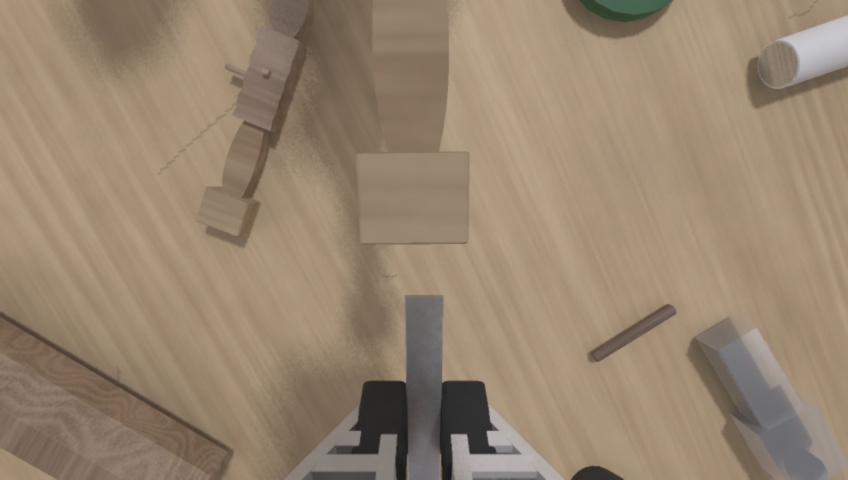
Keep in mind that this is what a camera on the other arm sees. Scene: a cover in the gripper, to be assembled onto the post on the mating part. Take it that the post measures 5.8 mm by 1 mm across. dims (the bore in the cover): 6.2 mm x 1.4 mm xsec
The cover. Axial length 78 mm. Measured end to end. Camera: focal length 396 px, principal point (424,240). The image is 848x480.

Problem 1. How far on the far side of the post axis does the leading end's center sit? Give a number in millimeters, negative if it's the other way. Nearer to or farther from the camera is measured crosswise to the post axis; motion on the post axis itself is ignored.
1

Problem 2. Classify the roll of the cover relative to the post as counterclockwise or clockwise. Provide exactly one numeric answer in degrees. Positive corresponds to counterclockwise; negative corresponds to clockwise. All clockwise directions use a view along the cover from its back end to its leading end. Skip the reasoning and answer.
-1

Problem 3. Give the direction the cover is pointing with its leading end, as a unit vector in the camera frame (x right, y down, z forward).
[0.01, 0.97, 0.23]

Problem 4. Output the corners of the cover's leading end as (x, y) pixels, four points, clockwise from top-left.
(370,230), (463,229), (469,244), (359,245)

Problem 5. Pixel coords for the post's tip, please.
(424,296)

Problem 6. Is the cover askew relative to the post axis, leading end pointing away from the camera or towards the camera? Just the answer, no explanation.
Towards

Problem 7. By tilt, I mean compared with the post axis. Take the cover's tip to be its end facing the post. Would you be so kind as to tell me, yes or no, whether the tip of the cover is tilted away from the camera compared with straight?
No

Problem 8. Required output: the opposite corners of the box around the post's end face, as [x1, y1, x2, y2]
[404, 294, 443, 298]

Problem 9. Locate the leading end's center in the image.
(415,236)

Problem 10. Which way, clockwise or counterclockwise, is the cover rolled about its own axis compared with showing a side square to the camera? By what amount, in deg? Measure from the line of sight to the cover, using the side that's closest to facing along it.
Clockwise, 3 degrees

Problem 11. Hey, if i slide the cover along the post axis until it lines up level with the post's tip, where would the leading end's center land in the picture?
(415,293)
